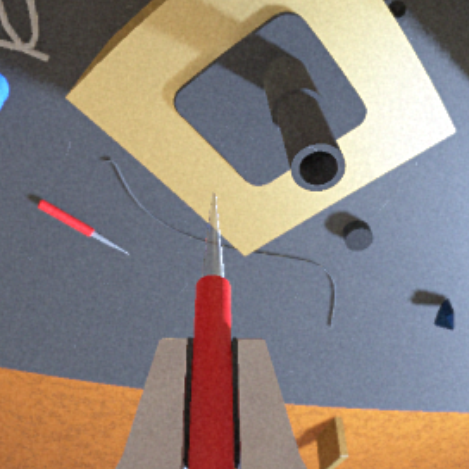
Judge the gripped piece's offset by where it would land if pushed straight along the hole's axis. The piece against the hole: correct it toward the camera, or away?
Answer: toward the camera

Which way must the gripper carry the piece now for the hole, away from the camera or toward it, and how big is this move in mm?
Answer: Toward the camera, 2 mm.

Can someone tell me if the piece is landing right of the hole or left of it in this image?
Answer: It's landing left of it.
